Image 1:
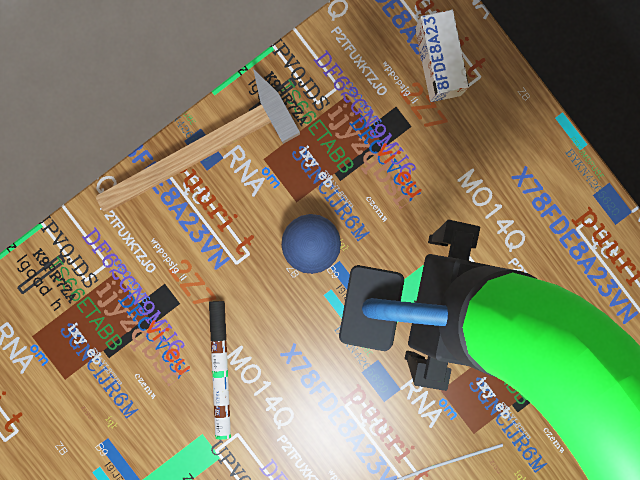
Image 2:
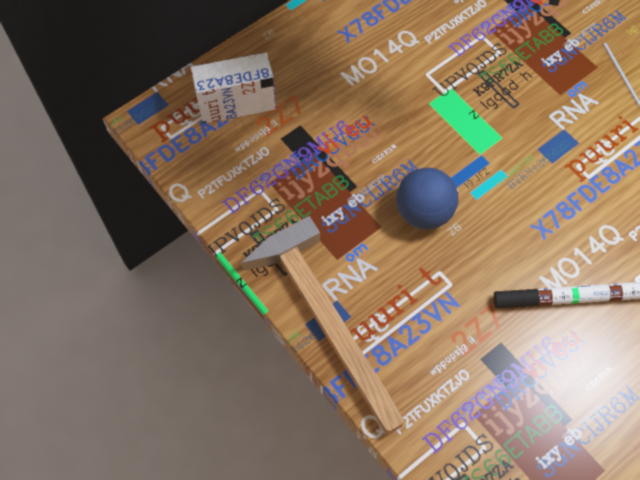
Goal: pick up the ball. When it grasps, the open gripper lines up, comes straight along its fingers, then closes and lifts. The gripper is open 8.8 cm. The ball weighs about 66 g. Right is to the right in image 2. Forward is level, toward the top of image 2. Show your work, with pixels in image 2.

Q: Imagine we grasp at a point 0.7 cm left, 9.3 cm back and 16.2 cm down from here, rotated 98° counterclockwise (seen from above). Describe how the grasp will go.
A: Open fingertips: (467, 231) and (464, 148)
Their height above the table: 5.2 cm
Way in: clear.
Between the pads: nothing. They close 1.0 cm to the side of it.
Answer: The fingers miss it, and close on air.
